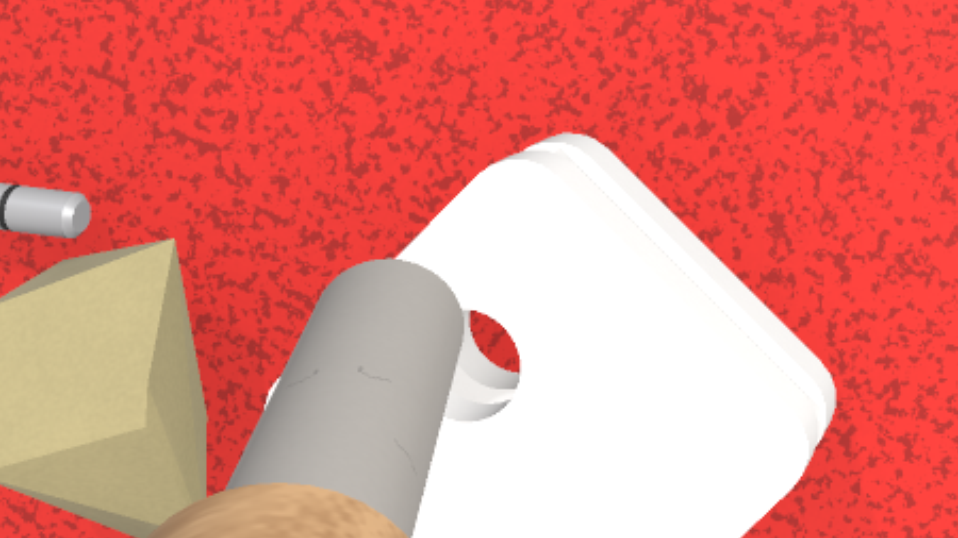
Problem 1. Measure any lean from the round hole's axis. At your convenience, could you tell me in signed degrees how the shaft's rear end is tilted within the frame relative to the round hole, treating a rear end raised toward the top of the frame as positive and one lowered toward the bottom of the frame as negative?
-6.6°
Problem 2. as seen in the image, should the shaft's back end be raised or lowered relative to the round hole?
it should be raised.
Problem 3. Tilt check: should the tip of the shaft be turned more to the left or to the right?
right
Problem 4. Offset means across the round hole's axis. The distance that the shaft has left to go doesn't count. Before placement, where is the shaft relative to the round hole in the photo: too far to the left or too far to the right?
It's too far to the right.
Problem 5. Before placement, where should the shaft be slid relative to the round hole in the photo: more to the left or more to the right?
It should be slid more to the left.
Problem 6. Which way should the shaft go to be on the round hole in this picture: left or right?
left
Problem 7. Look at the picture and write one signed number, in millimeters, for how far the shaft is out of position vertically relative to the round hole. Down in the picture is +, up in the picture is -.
-17.0 mm
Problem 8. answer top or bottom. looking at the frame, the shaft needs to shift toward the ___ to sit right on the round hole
bottom
